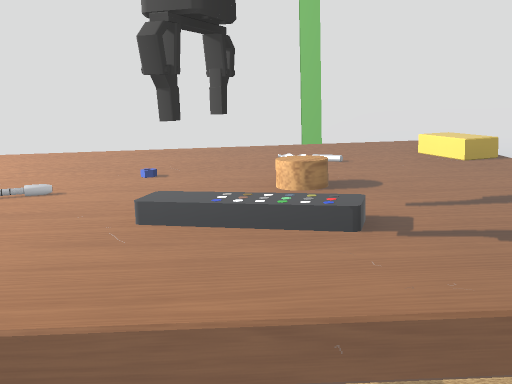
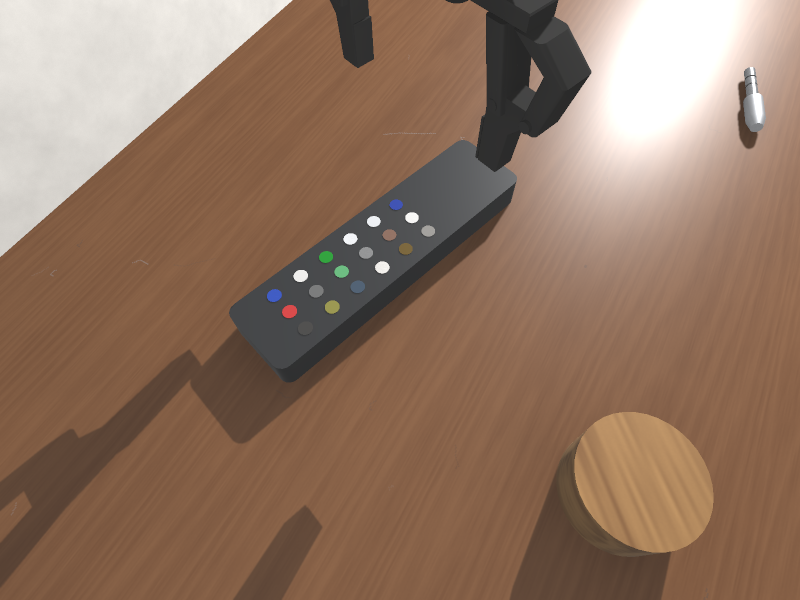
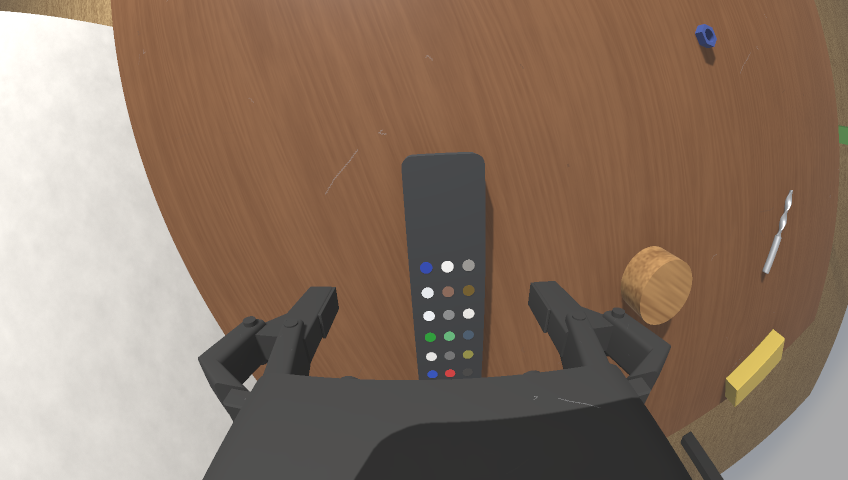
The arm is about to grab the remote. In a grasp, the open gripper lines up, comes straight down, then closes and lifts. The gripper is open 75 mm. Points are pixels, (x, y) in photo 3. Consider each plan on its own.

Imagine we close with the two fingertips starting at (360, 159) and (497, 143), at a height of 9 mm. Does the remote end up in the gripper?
No.

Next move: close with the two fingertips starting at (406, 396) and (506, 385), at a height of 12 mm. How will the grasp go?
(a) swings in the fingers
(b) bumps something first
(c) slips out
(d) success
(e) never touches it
c

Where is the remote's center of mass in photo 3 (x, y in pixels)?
(447, 290)
